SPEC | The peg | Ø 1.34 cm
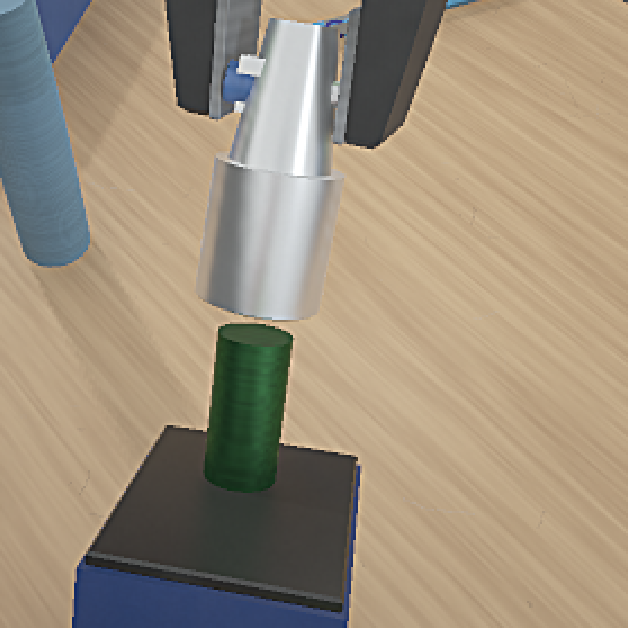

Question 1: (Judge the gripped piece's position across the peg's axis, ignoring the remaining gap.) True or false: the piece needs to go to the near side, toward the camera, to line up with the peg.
True

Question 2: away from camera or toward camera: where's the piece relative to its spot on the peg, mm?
away from camera, 4 mm

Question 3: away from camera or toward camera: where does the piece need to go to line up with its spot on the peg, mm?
toward camera, 4 mm

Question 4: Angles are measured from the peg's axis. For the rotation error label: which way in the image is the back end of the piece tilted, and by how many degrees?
Right, 3°

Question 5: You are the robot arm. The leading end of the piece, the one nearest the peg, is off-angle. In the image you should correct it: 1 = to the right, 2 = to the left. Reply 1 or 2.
1
